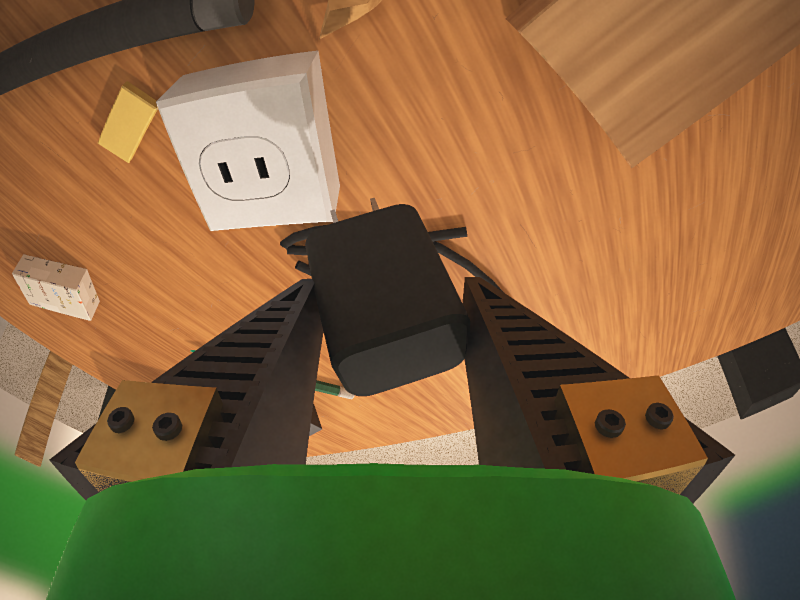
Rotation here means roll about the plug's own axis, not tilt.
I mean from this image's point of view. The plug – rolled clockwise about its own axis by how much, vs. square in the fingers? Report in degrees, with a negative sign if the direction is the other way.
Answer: -6
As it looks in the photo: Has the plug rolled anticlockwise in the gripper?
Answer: yes
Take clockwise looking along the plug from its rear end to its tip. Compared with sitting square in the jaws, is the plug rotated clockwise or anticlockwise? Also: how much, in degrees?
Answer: 6° anticlockwise
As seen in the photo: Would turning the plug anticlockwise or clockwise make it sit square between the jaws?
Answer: clockwise
